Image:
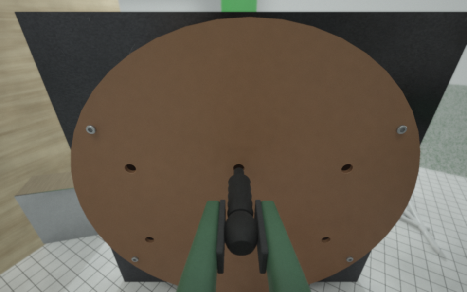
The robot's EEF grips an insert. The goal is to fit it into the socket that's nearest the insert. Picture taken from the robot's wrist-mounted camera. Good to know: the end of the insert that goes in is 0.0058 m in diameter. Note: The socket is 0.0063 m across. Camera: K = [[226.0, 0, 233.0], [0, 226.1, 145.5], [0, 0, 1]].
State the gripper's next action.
It's lined up and straight, so push it straight in.

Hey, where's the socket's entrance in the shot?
(238, 168)

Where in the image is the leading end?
(238, 171)

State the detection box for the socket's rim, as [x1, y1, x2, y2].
[233, 164, 244, 173]

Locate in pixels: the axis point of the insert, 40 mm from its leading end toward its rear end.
(240, 228)

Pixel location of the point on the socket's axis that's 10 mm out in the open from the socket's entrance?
(239, 179)

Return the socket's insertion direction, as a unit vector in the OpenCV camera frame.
[0.00, -0.49, 0.87]

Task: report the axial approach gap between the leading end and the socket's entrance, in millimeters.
3 mm

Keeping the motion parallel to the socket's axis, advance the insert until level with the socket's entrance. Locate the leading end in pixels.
(238, 168)
